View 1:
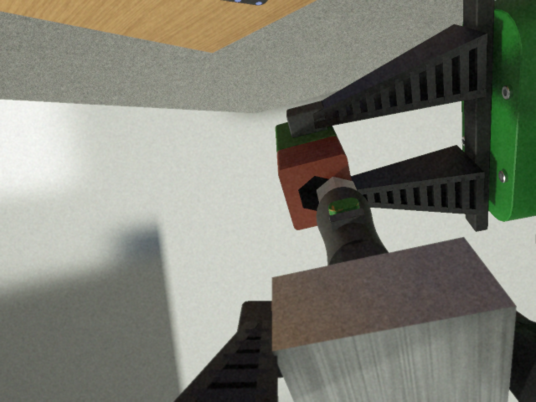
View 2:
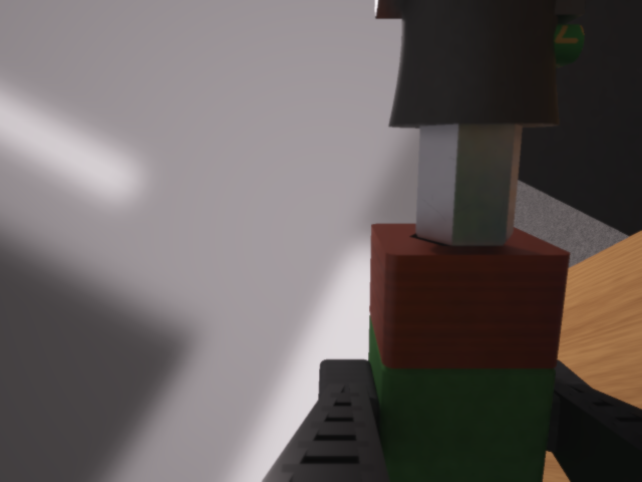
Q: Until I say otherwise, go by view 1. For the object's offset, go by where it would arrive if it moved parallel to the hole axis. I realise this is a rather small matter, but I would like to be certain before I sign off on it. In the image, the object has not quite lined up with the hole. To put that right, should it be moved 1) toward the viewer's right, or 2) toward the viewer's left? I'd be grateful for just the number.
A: 2
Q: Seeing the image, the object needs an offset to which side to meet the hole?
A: The left
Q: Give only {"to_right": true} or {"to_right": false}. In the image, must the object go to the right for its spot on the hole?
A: {"to_right": false}
